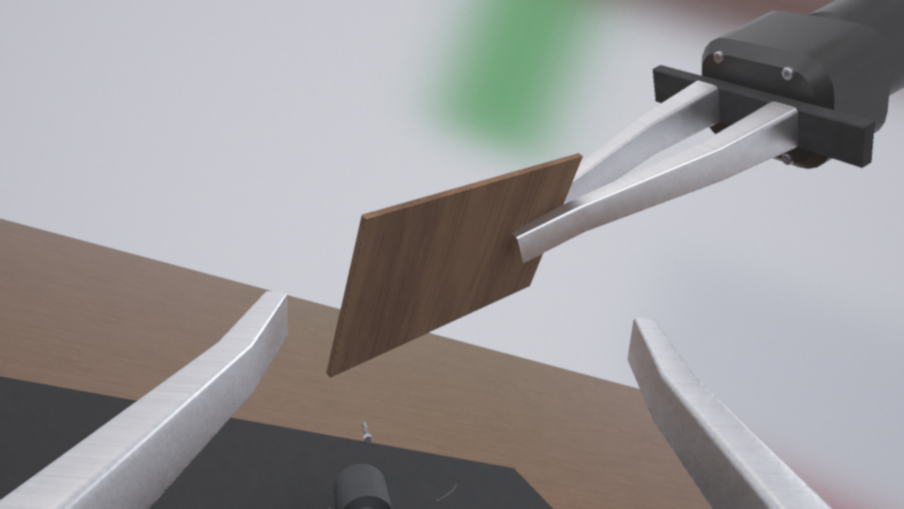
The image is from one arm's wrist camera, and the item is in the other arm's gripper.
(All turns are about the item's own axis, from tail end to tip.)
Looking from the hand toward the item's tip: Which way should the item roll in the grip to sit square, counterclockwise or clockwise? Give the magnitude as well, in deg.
clockwise, 16 degrees
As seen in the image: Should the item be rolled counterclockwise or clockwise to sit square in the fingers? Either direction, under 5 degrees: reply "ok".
counterclockwise
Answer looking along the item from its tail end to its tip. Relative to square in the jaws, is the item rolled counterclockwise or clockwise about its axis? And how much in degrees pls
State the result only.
counterclockwise, 16 degrees
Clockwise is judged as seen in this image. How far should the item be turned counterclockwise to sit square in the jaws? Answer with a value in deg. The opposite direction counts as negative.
16
